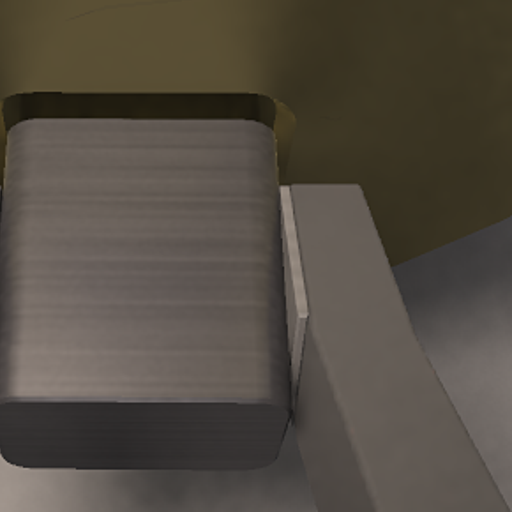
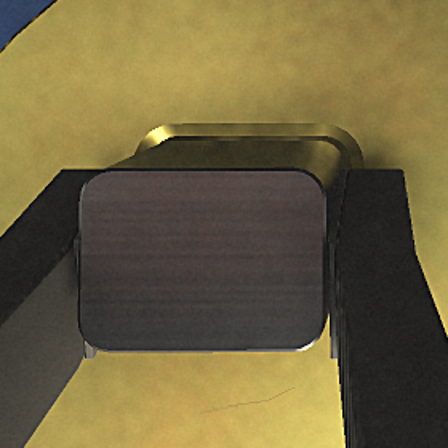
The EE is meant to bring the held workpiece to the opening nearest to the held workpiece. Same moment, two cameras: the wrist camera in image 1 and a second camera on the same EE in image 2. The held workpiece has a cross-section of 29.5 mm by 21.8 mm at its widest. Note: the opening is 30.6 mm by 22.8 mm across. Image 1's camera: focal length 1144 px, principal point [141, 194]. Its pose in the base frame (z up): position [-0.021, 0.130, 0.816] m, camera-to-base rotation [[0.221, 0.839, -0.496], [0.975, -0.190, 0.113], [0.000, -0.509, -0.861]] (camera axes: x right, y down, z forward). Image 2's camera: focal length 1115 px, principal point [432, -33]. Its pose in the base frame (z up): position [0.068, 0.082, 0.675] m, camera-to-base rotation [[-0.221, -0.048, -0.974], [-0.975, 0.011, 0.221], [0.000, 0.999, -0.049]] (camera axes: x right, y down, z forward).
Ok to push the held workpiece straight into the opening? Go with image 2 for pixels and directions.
Yes. It's lined up and straight, so guide it straight in.
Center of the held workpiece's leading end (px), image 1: [141, 170]
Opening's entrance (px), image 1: [139, 160]
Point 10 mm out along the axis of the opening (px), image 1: [138, 236]
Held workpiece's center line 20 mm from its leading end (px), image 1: [140, 330]
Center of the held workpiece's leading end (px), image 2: [244, 214]
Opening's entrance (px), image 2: [247, 214]
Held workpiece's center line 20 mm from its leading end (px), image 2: [220, 241]
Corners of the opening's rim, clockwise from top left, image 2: [146, 137], [350, 137], [350, 291], [144, 292]
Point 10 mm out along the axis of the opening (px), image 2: [236, 226]
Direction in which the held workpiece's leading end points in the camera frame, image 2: [-0.01, 0.05, 1.00]
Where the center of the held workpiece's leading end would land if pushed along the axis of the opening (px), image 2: [246, 213]
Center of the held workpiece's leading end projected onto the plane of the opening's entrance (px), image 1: [141, 160]
